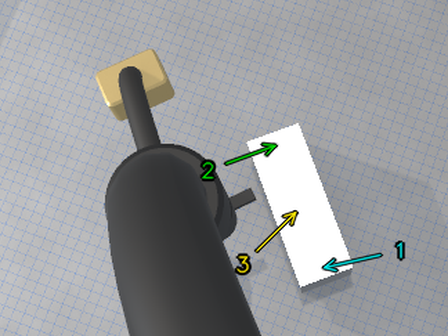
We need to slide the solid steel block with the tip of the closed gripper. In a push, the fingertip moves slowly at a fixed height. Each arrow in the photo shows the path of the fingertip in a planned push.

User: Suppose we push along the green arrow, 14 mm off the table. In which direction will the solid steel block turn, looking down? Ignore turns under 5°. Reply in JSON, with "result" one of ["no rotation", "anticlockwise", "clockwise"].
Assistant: {"result": "clockwise"}
